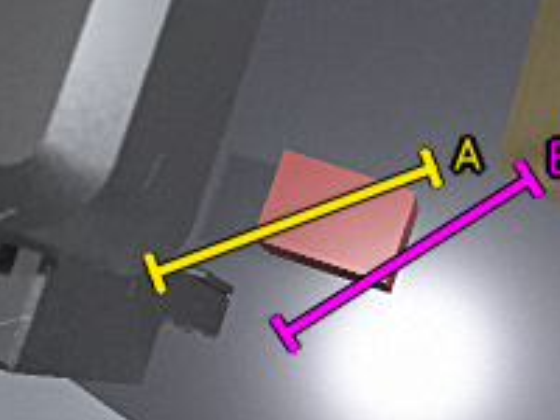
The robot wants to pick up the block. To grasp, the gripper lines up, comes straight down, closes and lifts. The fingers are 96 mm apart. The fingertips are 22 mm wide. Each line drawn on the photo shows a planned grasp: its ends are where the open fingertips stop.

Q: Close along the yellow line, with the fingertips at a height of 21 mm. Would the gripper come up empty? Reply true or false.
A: false
